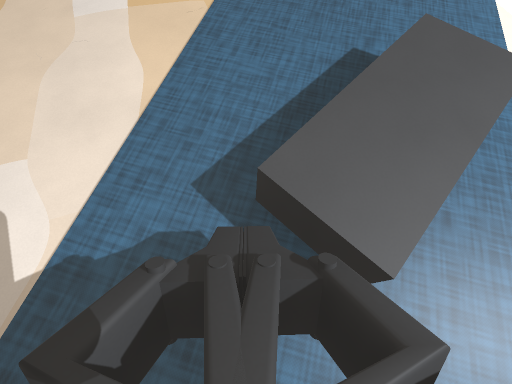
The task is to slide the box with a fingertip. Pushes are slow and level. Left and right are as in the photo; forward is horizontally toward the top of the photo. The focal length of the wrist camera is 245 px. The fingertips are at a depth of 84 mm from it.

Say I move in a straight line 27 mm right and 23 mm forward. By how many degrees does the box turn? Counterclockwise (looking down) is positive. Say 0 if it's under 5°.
0

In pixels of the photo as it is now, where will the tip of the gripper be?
(315, 192)

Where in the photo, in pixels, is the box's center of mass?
(396, 130)

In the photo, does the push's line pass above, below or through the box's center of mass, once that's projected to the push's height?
Through it

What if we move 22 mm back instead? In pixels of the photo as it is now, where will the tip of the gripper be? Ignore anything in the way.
(242, 323)

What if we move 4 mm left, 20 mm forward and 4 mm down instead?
(233, 200)
